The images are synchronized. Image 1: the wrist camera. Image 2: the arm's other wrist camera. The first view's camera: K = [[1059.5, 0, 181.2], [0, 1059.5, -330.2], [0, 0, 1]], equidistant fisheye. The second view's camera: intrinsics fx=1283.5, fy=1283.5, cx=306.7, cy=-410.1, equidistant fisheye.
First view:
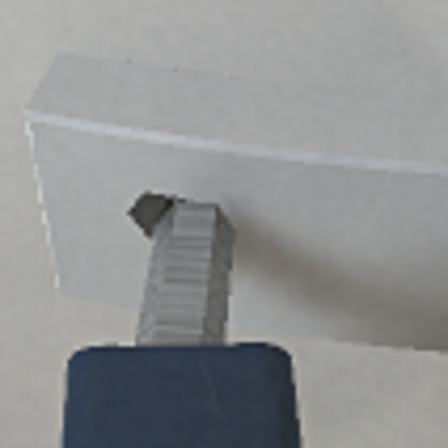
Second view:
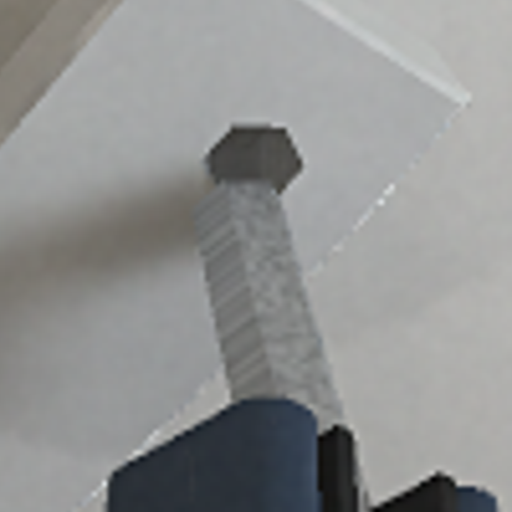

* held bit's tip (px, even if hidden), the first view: (196, 224)
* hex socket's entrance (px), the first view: (166, 219)
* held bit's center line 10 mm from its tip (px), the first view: (186, 297)
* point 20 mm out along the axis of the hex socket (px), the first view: (95, 389)
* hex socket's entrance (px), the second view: (252, 165)
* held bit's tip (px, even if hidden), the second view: (237, 206)
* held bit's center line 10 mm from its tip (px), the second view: (263, 312)
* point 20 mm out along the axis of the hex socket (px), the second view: (315, 335)
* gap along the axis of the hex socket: 0.8 mm
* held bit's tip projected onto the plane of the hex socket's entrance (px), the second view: (235, 200)
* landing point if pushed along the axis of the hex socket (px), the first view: (198, 218)

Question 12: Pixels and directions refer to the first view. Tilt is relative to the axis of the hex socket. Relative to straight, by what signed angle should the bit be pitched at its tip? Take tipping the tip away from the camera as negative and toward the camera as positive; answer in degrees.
+11°

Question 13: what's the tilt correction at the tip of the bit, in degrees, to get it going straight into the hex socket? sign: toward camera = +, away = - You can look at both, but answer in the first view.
+11°

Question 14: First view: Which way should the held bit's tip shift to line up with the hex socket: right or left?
left

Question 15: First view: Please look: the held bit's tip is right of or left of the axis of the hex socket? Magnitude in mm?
2.7 mm right

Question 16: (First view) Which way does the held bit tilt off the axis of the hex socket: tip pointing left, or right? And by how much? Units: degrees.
8 degrees left

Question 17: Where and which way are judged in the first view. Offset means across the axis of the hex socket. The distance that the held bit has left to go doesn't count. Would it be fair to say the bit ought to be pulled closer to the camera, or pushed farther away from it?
pushed
